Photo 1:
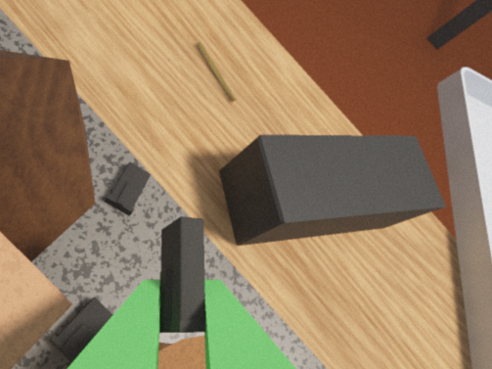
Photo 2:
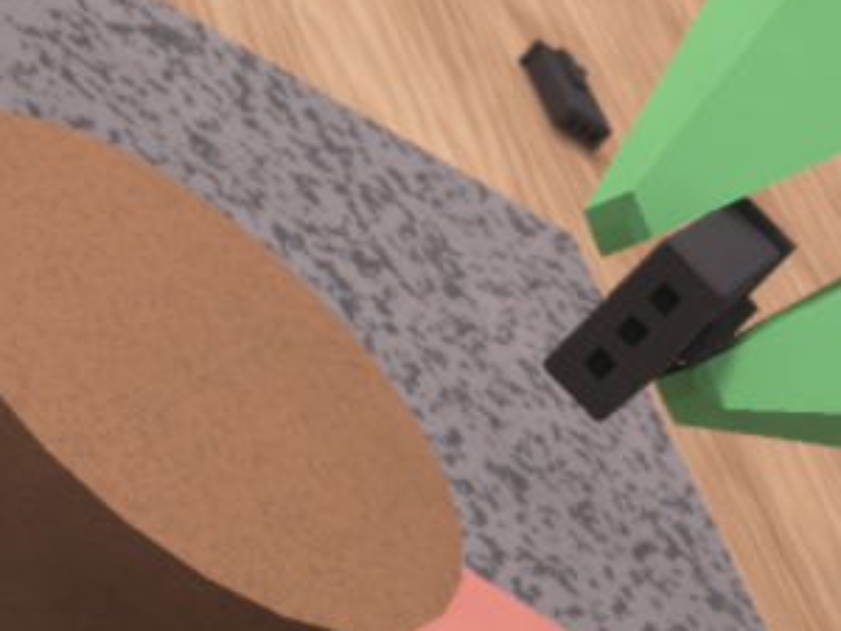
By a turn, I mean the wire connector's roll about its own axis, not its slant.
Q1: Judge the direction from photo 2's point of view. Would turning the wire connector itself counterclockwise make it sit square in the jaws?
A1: no
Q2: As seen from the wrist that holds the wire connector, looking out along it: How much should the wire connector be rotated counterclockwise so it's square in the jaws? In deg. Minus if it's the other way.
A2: 22
